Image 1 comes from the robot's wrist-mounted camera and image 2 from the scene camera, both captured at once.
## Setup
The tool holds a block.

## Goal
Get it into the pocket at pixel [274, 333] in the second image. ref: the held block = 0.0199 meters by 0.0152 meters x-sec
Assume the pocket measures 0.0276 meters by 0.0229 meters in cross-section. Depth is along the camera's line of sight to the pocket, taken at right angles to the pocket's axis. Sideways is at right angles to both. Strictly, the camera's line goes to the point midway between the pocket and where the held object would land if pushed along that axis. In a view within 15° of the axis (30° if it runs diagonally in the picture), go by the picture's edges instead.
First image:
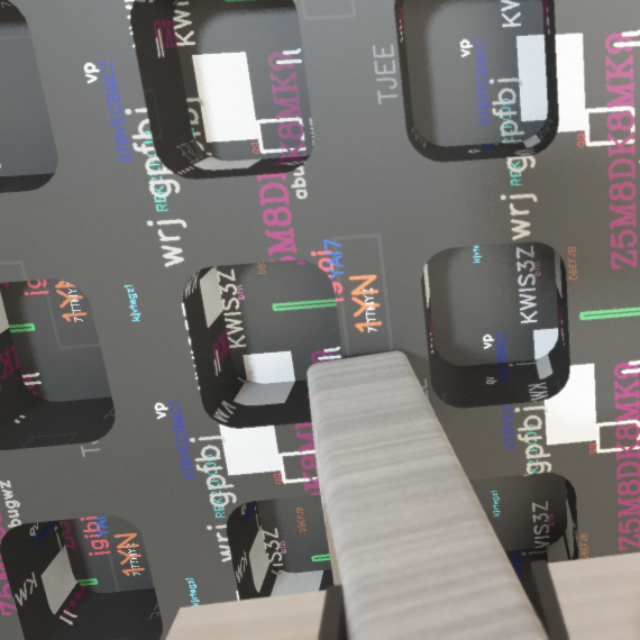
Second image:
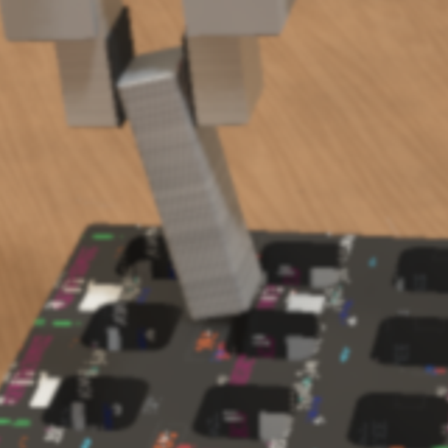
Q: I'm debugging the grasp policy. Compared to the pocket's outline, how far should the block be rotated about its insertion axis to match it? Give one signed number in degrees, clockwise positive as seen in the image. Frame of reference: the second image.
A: -2°

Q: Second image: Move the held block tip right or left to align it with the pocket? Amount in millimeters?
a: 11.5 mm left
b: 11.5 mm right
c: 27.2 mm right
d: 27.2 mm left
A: b

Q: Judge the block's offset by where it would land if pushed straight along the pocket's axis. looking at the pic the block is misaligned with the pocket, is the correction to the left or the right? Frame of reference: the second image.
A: to the right

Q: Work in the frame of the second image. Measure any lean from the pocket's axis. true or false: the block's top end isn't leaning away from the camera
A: false

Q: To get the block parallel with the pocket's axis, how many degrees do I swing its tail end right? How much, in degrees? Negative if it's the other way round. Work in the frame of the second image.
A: 15

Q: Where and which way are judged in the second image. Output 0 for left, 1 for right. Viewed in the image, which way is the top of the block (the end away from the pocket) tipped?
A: 0

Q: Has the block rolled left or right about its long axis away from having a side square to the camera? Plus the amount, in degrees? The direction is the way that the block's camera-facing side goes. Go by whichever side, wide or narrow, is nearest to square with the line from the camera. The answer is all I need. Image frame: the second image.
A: left, 19 degrees

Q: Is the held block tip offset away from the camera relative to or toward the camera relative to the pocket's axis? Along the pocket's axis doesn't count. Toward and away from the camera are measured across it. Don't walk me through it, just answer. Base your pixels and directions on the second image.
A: away
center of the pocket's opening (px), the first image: (267, 346)
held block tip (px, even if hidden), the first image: (361, 414)
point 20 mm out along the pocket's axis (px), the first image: (229, 407)
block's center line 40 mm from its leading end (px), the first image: (409, 573)
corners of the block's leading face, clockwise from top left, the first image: (309, 366), (402, 351), (409, 458), (321, 476)
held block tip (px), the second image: (227, 299)
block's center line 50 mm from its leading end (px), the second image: (171, 119)
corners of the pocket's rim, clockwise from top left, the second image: (238, 306), (328, 311), (311, 361), (219, 356)
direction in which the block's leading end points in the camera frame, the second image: [0.31, 0.84, 0.44]
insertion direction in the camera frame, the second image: [0.06, 0.86, 0.51]
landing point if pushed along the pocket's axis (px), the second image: (227, 310)
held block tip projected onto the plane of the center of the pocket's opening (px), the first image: (364, 404)

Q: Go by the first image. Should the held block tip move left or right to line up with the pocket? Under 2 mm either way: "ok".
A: left

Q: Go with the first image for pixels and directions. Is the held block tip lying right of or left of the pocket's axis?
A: right

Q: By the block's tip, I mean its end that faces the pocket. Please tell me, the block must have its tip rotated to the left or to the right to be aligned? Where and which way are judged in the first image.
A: To the right.

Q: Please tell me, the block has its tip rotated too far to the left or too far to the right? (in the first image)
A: Too far to the left.

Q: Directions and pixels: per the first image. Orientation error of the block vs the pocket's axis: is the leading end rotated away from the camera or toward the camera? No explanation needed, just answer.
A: away
